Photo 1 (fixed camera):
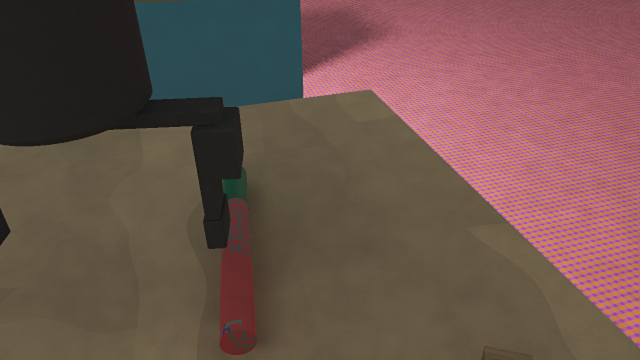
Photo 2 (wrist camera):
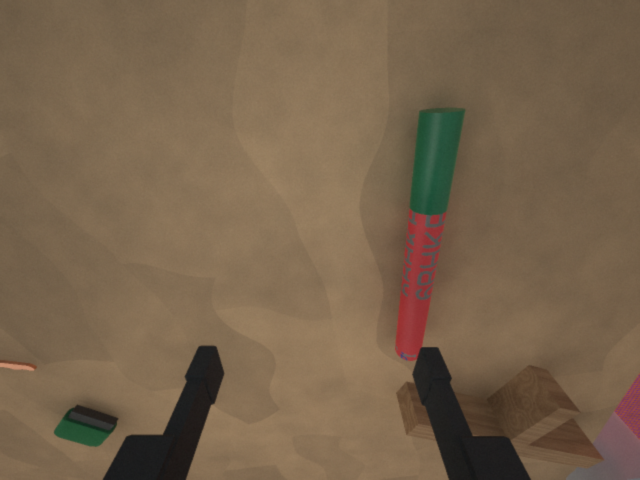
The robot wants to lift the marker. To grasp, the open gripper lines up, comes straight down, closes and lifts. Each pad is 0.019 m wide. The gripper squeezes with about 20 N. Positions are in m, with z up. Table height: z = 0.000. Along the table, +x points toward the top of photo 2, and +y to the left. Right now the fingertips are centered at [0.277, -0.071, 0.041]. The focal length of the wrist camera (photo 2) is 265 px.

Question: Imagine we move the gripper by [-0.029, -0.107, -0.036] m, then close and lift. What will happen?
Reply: A finger hits the marker on the way in.

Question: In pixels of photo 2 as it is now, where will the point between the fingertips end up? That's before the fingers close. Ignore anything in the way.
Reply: [484, 338]
